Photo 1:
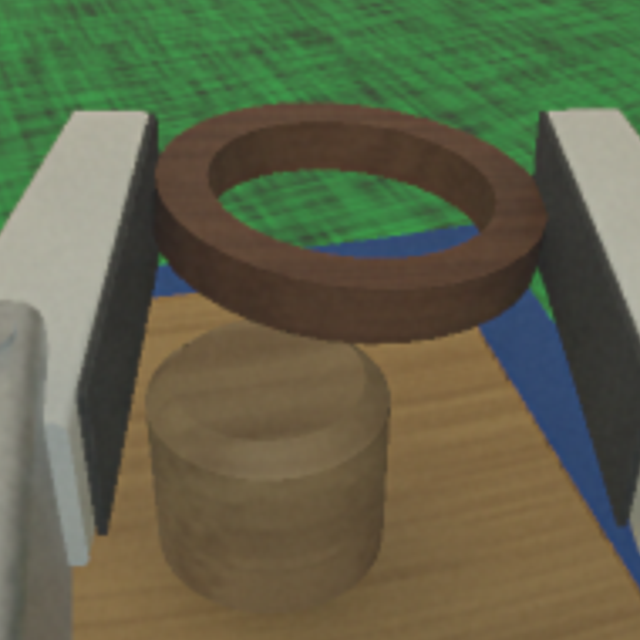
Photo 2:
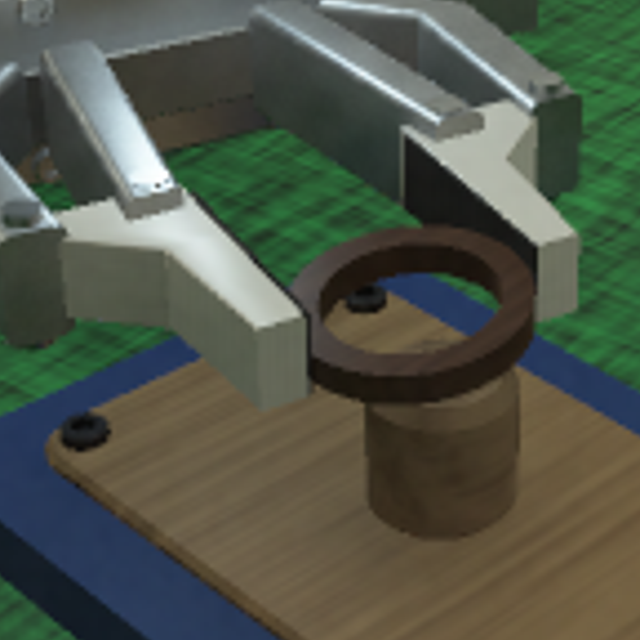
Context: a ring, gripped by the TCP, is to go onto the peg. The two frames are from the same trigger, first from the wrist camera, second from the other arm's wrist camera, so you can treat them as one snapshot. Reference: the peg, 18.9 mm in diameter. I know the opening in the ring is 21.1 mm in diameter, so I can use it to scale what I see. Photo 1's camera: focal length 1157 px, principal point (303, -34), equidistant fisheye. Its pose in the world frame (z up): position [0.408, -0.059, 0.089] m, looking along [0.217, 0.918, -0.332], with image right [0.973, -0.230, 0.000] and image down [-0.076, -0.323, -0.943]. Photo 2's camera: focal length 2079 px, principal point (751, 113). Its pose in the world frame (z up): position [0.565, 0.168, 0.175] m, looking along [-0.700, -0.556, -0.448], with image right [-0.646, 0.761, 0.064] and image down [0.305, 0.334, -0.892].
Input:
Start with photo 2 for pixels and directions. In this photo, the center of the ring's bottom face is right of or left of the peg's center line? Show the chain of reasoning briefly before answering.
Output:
Lower end at (413, 327), peg at (442, 372)
Gap along the axis ≈ 10.5 mm
Pushed straight on, it lands at (414, 402)
Its miss has a component of 28.3 px left
Scale that way ≈ 8.42 px/mm
Offset = 28.3 / 8.42 = 3.4 mm
So: Left

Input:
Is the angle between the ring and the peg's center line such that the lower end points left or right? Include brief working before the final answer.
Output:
Lower end at (413, 327)
10 mm back along its center line: (407, 257)
If it were straight, that would be at (412, 253)
The difference has a component of 5.7 px left
At about 8.87 px/mm, that's 5.7 / 8.87 = 0.6 mm
Its back end leans asin(0.6 / 10) = 3° that way, so its lower end points right
So: Right

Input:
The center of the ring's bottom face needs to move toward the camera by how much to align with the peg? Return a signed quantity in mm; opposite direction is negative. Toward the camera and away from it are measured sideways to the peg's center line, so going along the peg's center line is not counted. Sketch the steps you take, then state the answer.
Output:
Photo 2: lower end at (413, 327), peg at (442, 372)
Photo 1: lower end at (345, 234), peg at (267, 375)
Let g be the gap along the axis, d the offset away from photo 2's camera, and s the offset to the right in photo 2
s ≈ -3.4 mm
In photo 2 it looks 5.2 mm out along the axis: 0.83 g + 0.56 d = 5.2
In photo 1 it looks 10.4 mm out along the axis: 0.77 g - 0.55 d + 0.32 s = 10.4
Solving: g = 10.5 mm, d = -6.2 mm
So: -6.2

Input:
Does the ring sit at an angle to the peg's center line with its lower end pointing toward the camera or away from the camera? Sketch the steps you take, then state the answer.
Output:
If it were straight, the ring would be seen about 57° from end-on
It's seen about 53° from end-on
Its back end leans 57 - 53 = 4° toward the camera, so its lower end points away from the camera
So: Away
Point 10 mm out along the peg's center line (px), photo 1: (265, 269)
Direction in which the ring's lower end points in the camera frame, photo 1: [-0.10, 0.95, 0.29]
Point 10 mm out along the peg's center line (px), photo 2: (442, 302)
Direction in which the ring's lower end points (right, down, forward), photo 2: [-0.01, 0.85, 0.53]
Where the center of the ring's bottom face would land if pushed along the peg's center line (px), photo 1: (343, 345)
